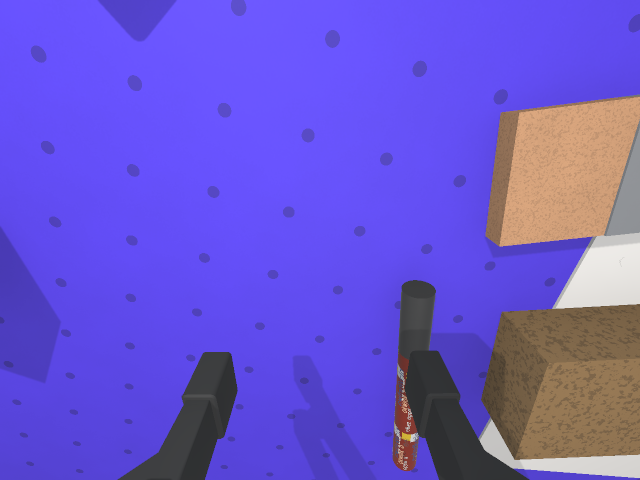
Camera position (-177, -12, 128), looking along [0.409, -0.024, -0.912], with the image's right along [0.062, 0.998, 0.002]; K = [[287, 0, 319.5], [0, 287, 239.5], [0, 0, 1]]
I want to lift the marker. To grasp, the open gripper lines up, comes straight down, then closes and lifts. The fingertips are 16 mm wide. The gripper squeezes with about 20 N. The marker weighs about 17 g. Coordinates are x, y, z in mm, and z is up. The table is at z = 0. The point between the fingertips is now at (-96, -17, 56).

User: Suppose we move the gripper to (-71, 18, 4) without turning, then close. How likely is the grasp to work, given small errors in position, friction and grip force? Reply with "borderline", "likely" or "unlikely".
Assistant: likely
